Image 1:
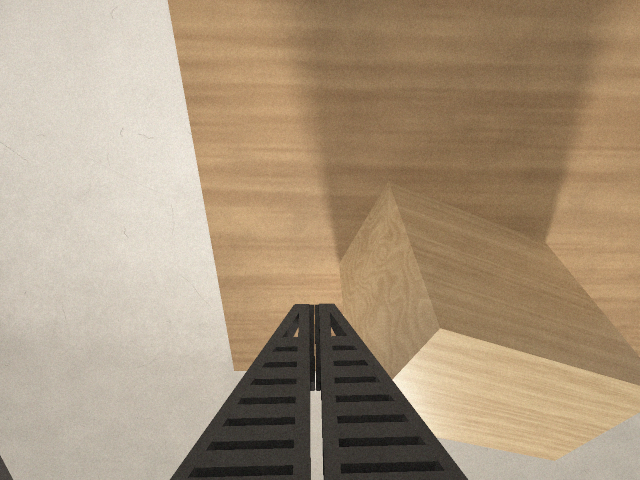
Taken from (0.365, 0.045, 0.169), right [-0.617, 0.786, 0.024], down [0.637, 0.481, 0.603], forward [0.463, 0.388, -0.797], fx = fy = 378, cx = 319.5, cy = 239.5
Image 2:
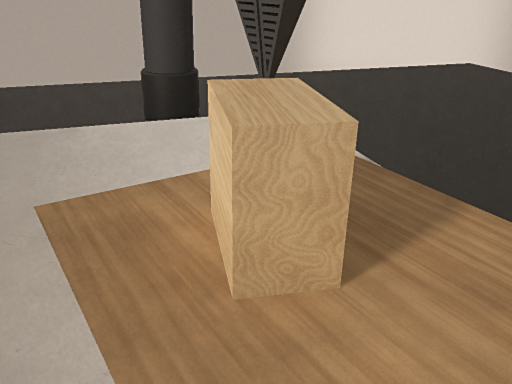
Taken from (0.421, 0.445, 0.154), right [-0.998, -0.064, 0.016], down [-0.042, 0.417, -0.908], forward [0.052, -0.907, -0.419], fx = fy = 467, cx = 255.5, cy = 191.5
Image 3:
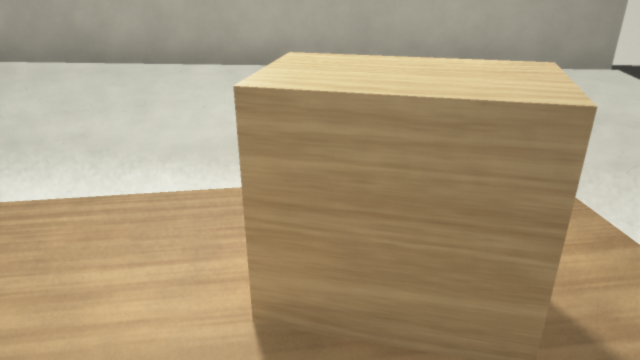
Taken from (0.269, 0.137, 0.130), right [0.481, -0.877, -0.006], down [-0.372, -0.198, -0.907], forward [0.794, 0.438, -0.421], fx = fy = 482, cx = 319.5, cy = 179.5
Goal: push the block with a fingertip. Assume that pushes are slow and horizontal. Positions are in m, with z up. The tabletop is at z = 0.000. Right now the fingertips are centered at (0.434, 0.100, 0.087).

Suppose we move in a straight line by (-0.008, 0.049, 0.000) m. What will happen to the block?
It slides along with almost no turn.

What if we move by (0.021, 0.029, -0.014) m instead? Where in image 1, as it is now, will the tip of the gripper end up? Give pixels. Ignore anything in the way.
(338, 342)

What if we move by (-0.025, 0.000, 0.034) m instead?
(388, 365)

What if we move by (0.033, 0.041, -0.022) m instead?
(341, 349)

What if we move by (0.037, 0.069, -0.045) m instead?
(374, 338)
